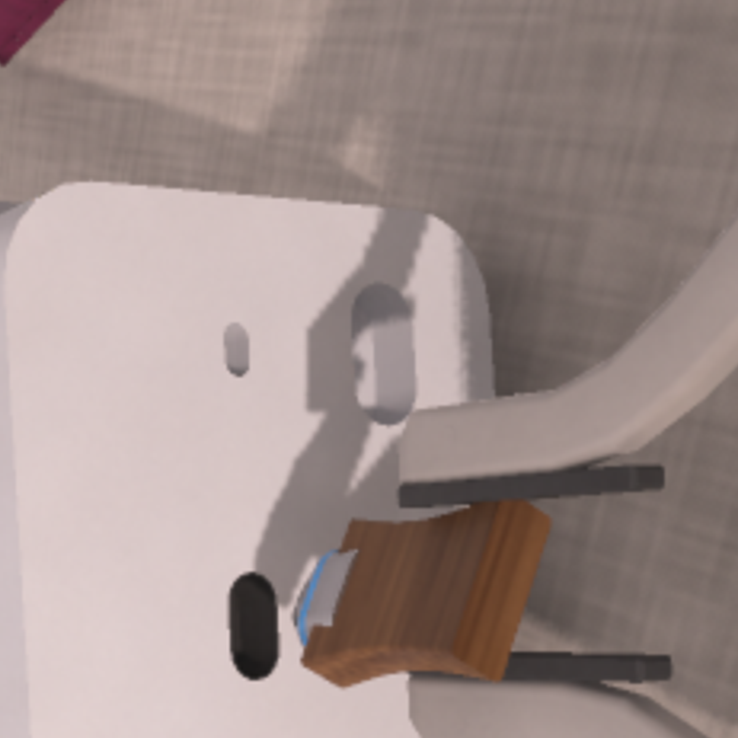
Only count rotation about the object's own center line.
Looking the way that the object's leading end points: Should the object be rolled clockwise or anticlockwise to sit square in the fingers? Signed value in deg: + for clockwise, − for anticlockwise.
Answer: -30
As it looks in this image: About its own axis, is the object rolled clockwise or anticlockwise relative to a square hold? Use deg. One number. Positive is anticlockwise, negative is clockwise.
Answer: -30
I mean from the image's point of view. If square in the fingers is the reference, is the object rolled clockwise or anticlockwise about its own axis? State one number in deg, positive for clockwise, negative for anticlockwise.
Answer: 30
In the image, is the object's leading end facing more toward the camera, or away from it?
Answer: Away
